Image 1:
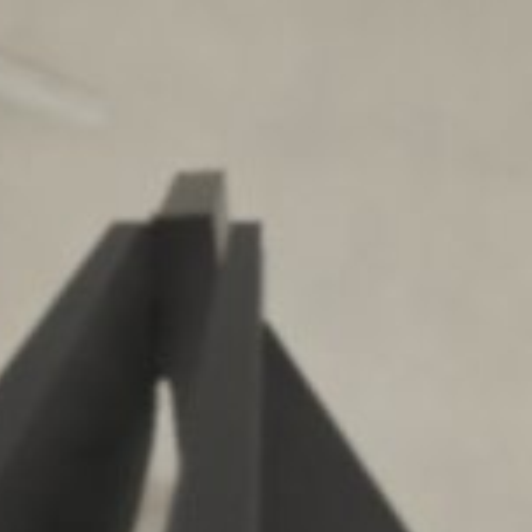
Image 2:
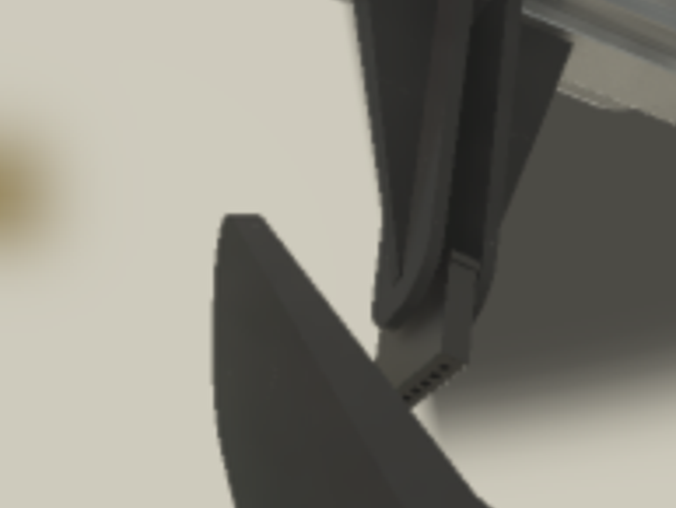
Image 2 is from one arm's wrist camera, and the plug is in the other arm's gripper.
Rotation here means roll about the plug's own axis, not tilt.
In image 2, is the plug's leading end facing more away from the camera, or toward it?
Toward

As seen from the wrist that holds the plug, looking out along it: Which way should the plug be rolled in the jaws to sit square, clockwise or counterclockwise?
Clockwise
